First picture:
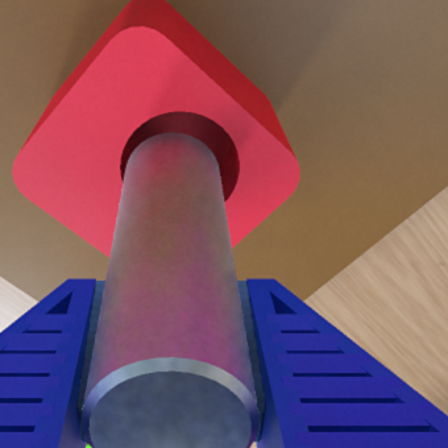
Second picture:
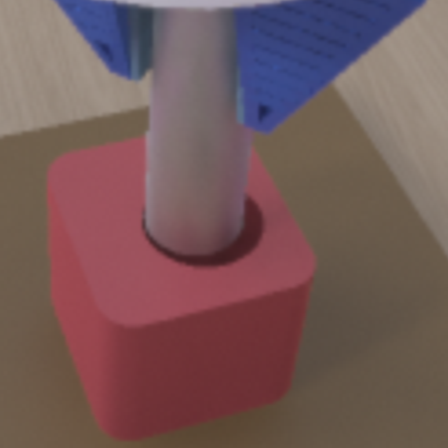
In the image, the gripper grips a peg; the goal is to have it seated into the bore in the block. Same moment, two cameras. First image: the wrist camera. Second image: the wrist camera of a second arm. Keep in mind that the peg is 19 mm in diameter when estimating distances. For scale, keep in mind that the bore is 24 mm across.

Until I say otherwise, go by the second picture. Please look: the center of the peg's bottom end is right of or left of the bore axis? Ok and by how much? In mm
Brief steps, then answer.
Tip at [193, 221], bore at [203, 221]
Gap along the axis ≈ 0.2 mm
Pushed straight in, it lands at [193, 222]
Its miss has a component of 9.7 px left
Scale that way ≈ 5.13 px/mm
Offset = 9.7 / 5.13 = 1.9 mm
So: left, 1.9 mm

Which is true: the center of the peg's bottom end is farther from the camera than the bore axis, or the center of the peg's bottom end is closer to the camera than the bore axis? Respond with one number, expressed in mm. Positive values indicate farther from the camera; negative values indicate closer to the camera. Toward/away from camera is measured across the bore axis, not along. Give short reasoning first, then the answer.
The second picture: tip at [193, 221], bore at [203, 221]
The first picture: tip at [172, 175], bore at [179, 169]
Let g be the gap along the axis, d the offset away from the second picture's camera, and s the offset to the right in the second picture
s ≈ -1.9 mm
In the second picture it looks -0.3 mm out along the axis: 0.68 g + 0.73 d = -0.3
In the first picture it looks 1.2 mm out along the axis: 0.4 g - 0.84 d - 0.35 s = 1.2
Solving: g = 0.2 mm, d = -0.6 mm
So: -0.6
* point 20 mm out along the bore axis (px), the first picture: [180, 216]
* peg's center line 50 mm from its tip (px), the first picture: [171, 337]
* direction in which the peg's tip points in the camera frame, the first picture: [0.01, -0.51, 0.86]
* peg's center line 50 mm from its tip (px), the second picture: [209, 18]
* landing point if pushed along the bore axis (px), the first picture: [172, 175]

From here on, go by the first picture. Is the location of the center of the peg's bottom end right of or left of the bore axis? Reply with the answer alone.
left

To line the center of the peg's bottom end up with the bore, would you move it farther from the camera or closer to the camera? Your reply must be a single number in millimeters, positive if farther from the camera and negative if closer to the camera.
-1.3

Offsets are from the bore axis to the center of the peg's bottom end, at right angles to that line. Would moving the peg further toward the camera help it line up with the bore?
Yes
